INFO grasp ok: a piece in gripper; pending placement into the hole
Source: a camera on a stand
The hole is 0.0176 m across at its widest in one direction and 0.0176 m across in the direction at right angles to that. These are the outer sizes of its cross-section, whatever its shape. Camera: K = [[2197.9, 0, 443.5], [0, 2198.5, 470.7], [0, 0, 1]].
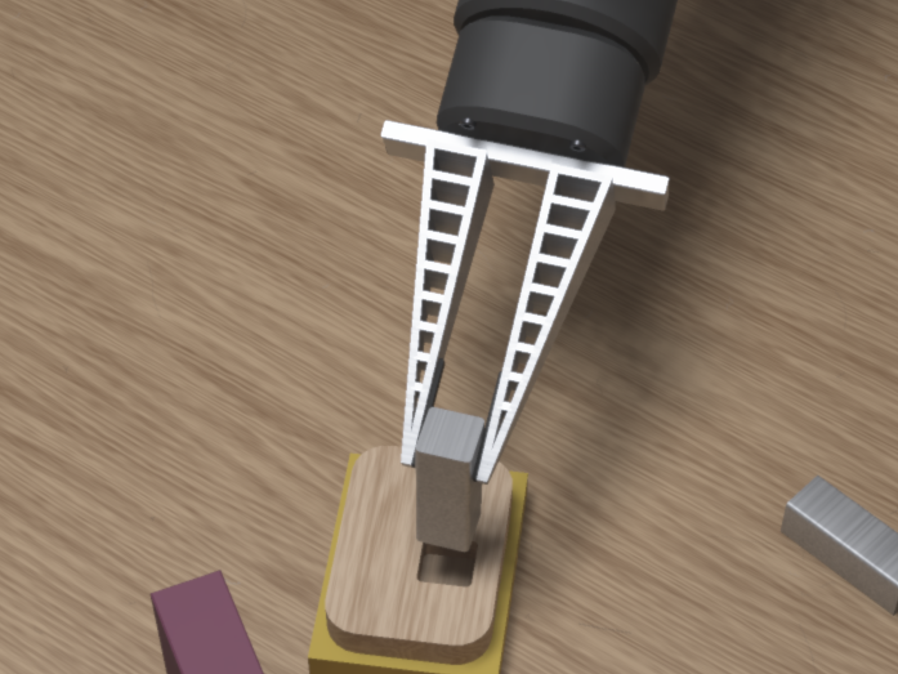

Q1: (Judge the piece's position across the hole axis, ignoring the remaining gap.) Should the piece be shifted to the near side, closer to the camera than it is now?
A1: Yes
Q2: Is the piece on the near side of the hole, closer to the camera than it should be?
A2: No
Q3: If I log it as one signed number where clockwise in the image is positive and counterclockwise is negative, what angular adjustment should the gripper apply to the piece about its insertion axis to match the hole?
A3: -8°
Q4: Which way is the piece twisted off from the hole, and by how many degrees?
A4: Clockwise, 8°
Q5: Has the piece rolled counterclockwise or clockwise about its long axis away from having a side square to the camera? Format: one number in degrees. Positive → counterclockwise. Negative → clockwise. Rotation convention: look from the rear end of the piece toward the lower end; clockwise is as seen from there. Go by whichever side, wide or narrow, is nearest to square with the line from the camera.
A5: -15
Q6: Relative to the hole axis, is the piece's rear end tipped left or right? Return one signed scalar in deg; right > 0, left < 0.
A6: 1
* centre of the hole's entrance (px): [447, 561]
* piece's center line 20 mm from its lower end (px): [449, 487]
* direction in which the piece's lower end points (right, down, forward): [-0.01, 0.59, 0.81]
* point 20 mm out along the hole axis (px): [447, 525]
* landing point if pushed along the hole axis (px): [449, 548]
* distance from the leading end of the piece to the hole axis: 5.1 mm
